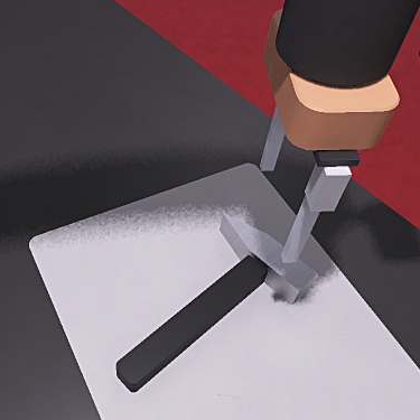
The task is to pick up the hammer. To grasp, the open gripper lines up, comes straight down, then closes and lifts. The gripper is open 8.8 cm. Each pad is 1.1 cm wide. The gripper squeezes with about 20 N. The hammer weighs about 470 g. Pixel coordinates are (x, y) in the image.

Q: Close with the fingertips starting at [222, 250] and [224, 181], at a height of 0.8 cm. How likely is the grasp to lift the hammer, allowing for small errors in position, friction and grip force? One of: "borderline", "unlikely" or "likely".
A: unlikely
